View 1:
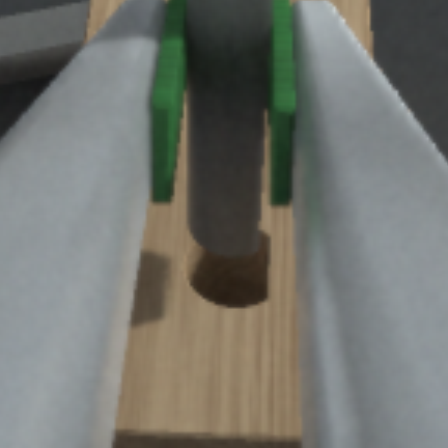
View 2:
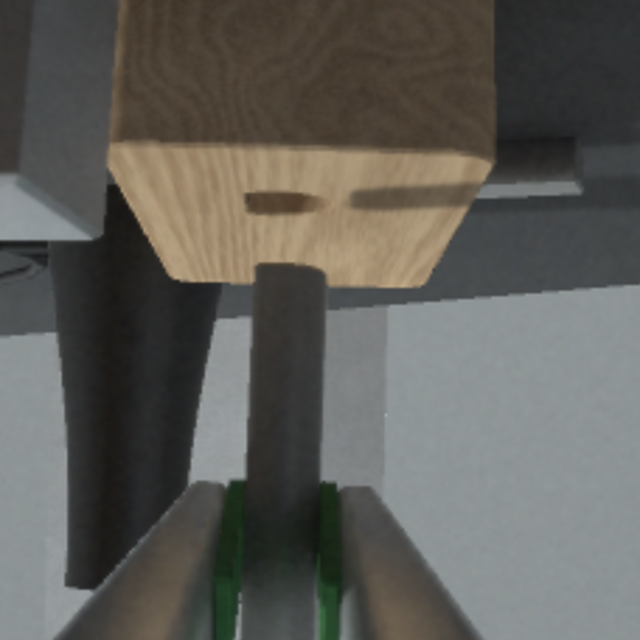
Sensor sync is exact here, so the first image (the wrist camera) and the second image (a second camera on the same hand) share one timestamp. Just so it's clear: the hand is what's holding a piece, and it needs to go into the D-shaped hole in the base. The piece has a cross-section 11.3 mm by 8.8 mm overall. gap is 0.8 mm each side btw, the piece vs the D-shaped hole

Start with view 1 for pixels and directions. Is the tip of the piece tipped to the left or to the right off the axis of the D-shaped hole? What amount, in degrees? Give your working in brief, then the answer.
Tip at (233, 223)
30 mm back along its center line: (238, 51)
If it were straight, that would be at (236, 51)
The difference has a component of 2.0 px to the right
At about 9.25 px/mm, that's 2.0 / 9.25 = 0.2 mm
Its back end leans asin(0.2 / 30) = 0° that way
=> 0°

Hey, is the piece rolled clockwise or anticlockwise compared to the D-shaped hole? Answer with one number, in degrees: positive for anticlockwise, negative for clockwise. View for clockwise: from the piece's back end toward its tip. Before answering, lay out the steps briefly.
Across its tip, its midline runs from (201, 222) to (264, 224)
Matched to the D-shaped hole, that would run from (201, 222) to (264, 224)
So it's rolled about 0°
=> 0

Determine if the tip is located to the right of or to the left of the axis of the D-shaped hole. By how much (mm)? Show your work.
Tip at (233, 223), D-shaped hole at (235, 265)
Gap along the axis ≈ 8.1 mm
Pushed straight in, it lands at (232, 262)
Its miss has a component of 3.7 px to the left
Scale that way ≈ 7.91 px/mm
Offset = 3.7 / 7.91 = 0.5 mm
=> Left, 0.5 mm
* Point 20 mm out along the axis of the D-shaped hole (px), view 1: (238, 164)
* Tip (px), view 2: (281, 270)
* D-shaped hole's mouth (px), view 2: (279, 204)
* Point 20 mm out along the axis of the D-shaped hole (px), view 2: (274, 366)
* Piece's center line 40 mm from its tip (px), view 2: (269, 599)
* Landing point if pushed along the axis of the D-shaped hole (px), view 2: (283, 205)
